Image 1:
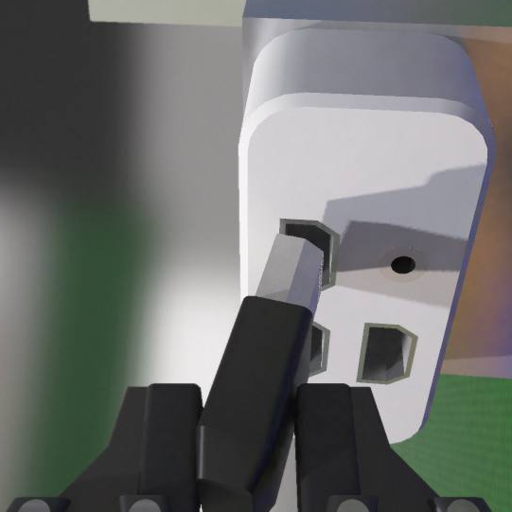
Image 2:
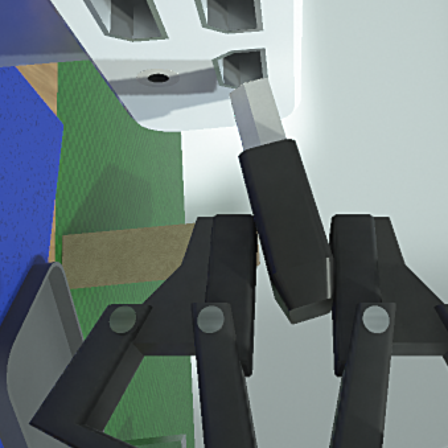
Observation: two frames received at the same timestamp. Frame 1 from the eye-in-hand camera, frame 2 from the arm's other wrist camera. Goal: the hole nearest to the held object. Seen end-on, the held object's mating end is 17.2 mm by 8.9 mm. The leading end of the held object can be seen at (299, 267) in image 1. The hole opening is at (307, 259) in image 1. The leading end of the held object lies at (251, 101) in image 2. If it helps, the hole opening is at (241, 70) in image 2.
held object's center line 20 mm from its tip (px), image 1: (273, 354)
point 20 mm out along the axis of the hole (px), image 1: (304, 334)
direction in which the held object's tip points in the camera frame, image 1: [0.27, -0.71, 0.65]
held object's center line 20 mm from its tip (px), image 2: (273, 180)
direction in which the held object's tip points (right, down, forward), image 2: [-0.27, -0.82, 0.50]
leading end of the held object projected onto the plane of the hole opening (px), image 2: (249, 76)
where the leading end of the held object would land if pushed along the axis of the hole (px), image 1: (300, 245)
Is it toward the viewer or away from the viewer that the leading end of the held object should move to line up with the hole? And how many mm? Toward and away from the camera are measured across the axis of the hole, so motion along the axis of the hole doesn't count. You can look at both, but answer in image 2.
3 mm toward
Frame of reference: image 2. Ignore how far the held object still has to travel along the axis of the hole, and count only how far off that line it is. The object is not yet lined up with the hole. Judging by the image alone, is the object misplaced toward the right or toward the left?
Toward the right
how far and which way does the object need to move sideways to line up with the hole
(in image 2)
2 mm left
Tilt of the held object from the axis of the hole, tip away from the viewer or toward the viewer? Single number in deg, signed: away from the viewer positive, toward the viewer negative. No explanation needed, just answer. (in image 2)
7.9
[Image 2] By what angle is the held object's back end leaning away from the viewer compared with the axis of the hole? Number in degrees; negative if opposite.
-7.9
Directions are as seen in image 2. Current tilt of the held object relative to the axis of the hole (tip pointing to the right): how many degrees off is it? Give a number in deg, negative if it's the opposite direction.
-10.2
